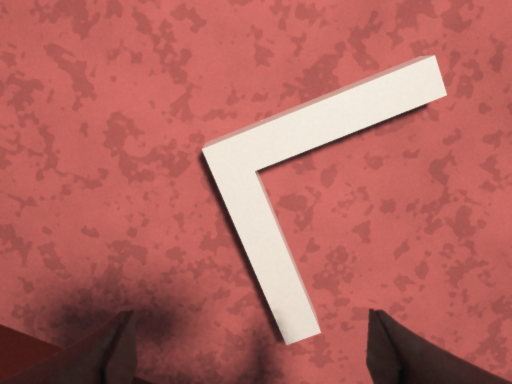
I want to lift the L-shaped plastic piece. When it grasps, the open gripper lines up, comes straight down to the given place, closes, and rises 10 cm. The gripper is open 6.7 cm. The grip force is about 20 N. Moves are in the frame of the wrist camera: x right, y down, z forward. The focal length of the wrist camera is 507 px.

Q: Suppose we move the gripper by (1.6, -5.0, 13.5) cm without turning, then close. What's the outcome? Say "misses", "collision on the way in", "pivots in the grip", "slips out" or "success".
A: collision on the way in

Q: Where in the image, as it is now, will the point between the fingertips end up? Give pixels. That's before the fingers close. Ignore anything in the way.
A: (282, 177)

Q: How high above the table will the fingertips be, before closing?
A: 1.6 cm

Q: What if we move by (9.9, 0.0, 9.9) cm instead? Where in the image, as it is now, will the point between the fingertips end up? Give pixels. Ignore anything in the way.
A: (458, 278)

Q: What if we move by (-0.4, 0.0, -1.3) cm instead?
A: (234, 351)

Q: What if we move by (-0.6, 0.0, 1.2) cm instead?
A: (233, 326)

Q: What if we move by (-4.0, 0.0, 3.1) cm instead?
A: (138, 311)

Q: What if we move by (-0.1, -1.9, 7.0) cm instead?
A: (250, 246)

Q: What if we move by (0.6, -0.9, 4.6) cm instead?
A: (269, 278)

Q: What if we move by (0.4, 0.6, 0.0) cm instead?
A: (265, 359)
